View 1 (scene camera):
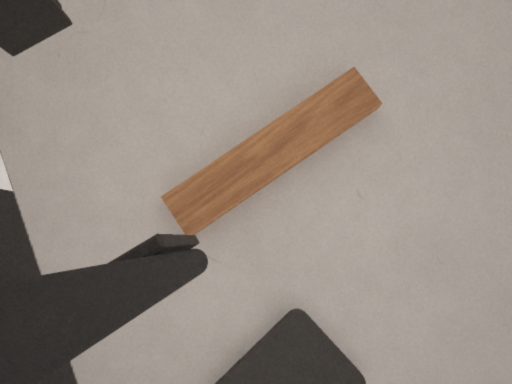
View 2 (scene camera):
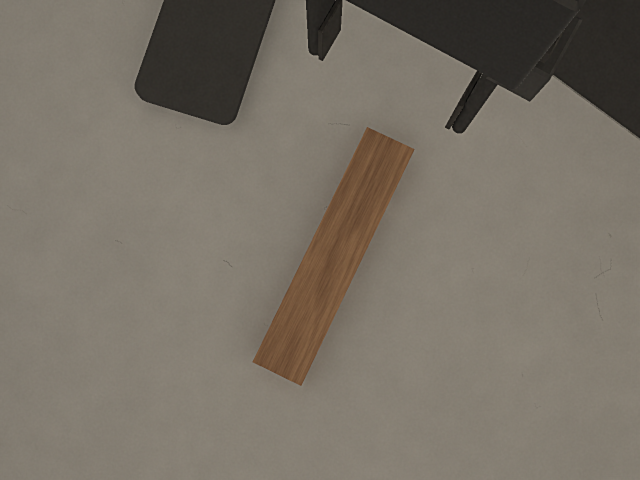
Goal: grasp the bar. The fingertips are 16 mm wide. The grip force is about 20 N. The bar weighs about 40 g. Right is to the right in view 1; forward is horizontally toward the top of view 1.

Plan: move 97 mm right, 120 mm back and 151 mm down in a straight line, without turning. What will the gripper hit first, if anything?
Nothing
